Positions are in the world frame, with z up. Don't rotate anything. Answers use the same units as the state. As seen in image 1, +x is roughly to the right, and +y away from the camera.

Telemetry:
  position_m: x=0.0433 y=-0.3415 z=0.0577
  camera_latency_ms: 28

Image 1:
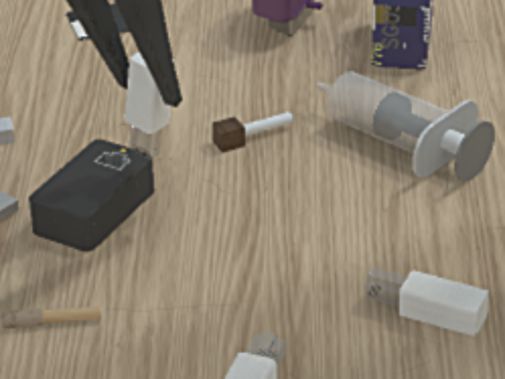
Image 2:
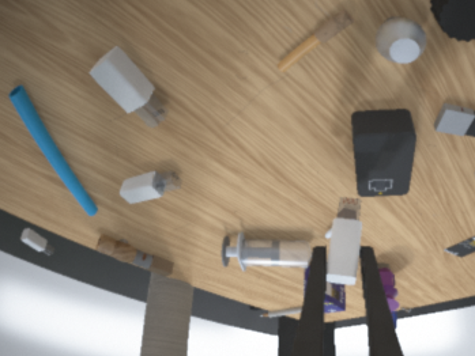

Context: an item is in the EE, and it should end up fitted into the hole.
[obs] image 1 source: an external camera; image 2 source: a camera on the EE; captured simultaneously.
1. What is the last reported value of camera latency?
28 ms

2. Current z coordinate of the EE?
0.0577 m
